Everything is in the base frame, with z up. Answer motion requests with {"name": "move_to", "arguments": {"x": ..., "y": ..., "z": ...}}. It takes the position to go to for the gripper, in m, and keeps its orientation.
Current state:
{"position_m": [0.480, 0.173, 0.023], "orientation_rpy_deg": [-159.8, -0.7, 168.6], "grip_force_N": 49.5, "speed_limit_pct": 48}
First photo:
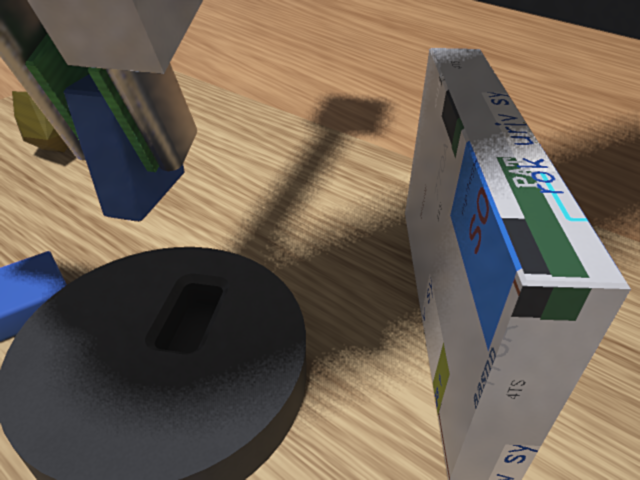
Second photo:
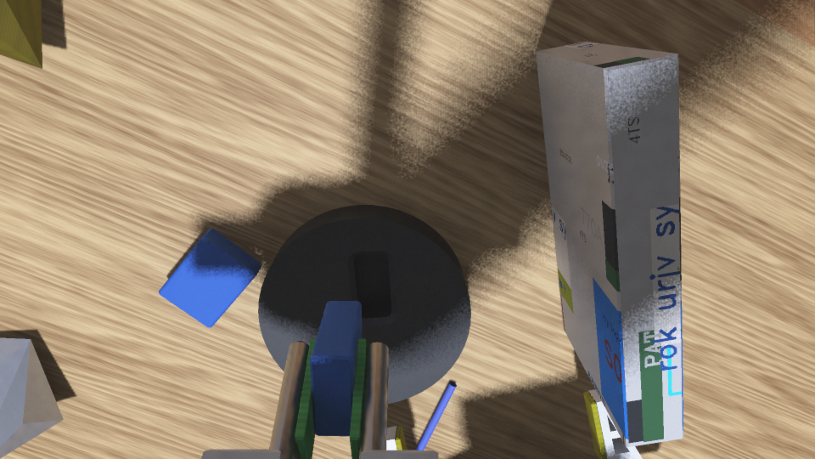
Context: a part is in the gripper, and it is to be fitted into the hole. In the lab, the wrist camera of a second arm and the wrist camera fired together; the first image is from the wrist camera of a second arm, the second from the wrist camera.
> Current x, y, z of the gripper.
[0.480, 0.173, 0.023]

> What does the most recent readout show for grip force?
49.5 N

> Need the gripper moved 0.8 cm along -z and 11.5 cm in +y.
{"name": "move_to", "arguments": {"x": 0.480, "y": 0.288, "z": 0.015}}
